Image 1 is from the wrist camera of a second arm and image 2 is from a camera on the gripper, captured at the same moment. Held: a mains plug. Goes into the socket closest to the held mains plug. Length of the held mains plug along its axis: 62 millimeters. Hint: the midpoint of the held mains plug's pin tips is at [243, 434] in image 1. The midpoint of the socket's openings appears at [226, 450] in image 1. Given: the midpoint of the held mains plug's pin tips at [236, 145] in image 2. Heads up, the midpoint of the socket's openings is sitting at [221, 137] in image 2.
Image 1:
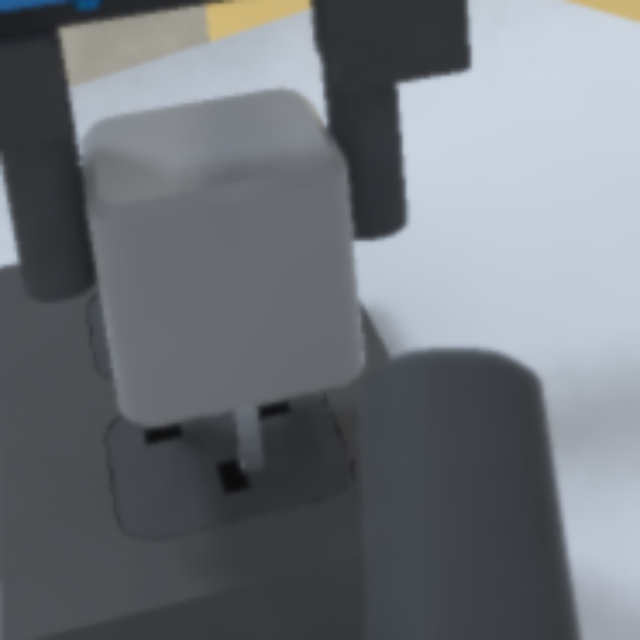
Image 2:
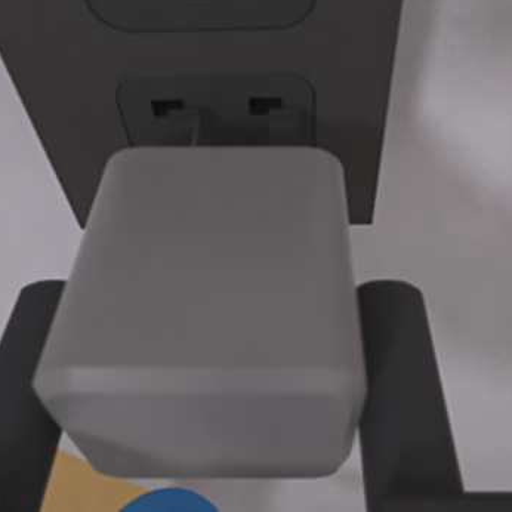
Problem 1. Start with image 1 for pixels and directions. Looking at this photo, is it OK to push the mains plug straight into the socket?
No. Shift the mains plug 0.004 m left. Then push it straight in.
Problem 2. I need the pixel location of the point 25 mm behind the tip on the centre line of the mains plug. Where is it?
[229, 322]
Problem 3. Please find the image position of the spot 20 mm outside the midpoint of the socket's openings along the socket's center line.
[214, 361]
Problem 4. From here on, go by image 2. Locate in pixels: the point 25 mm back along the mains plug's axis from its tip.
[228, 233]
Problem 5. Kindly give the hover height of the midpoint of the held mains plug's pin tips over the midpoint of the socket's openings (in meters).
0.003
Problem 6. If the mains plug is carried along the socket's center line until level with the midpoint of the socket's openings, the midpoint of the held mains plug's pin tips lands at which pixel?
[237, 137]
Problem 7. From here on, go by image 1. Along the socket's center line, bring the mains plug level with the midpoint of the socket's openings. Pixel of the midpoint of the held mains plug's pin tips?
[245, 446]
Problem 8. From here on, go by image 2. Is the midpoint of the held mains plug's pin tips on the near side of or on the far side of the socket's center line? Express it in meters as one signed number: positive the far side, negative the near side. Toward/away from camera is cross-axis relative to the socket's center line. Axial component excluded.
-0.001
